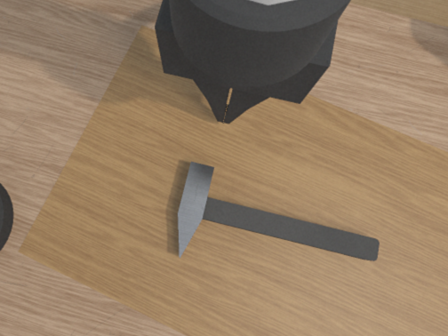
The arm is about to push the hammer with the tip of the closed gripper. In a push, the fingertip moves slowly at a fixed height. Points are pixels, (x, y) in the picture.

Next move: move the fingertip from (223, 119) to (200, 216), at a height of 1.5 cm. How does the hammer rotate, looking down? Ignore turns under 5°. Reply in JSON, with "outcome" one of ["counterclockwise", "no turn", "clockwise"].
{"outcome": "no turn"}

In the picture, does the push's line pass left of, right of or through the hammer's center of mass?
Through it

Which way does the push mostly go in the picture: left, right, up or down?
down
